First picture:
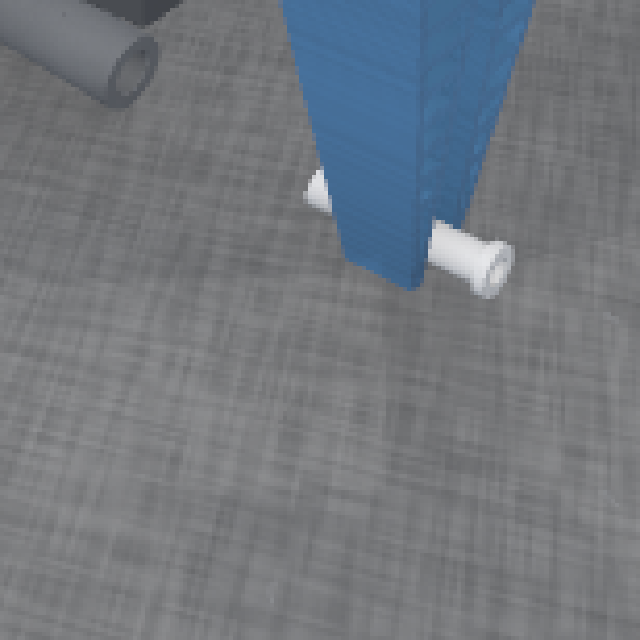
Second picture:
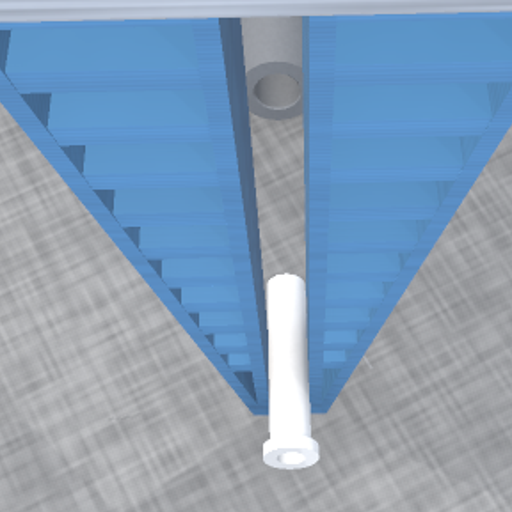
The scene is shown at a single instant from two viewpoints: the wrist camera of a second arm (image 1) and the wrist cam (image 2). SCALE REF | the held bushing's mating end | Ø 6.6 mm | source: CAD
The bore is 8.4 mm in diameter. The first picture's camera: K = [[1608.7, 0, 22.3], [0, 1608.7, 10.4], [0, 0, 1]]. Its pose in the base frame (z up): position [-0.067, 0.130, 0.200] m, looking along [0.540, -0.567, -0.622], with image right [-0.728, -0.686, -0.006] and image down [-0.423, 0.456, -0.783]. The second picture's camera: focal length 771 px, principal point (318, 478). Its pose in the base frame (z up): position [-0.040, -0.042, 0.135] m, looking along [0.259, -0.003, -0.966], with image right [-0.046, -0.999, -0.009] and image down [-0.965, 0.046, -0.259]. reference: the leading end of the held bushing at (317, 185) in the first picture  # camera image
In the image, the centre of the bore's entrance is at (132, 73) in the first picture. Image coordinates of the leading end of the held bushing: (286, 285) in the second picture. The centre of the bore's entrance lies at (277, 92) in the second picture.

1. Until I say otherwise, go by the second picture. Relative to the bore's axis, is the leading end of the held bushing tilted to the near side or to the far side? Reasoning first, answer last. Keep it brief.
Leading end at (286, 285)
30 mm back along its center line: (290, 442)
If it were straight, that would be at (292, 450)
The difference has a component of 6.5 px to the near side
At about 1.86 px/mm, that's 6.5 / 1.86 = 3.5 mm
Its rear end leans asin(3.5 / 30) = 7° that way, so its leading end points to the far side
=> far side
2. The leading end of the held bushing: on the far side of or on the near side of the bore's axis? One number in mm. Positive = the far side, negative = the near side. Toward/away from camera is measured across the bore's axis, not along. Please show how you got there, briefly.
The second picture: leading end at (286, 285), bore at (277, 92)
The first picture: leading end at (317, 185), bore at (132, 73)
Let g be the gap along the axis, d the offset away from the second picture's camera, and s the offset to the right in the second picture
s ≈ 0.2 mm
In the second picture it looks 30.1 mm out along the axis: 0.75 g + 0.67 d = 30.1
In the first picture it looks 0.7 mm across the axis (down is positive): 0.7 d - 0.72 s = 0.7
Solving: g = 39.1 mm, d = 1.2 mm
=> 1.2
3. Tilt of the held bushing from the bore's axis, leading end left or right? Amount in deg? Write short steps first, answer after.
Leading end at (286, 285)
30 mm back along its center line: (290, 442)
If it were straight, that would be at (292, 450)
The difference has a component of 1.6 px left
At about 6.2 px/mm, that's 1.6 / 6.2 = 0.3 mm
Its rear end leans asin(0.3 / 30) = 1° that way, so its leading end points right
=> 1° right
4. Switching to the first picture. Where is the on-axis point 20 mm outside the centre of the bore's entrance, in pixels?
(223, 126)
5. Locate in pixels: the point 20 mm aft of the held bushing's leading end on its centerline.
(424, 237)
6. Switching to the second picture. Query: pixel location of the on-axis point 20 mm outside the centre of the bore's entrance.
(281, 185)
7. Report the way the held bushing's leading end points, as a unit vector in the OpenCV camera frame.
[-0.04, -0.93, 0.37]
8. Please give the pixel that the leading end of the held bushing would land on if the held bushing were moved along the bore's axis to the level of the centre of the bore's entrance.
(278, 96)
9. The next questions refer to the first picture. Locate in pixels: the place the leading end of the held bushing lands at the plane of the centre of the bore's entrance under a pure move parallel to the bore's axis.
(133, 78)
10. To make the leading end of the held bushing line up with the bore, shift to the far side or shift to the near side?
near side
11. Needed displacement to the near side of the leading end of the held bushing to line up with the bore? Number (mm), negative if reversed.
1.0
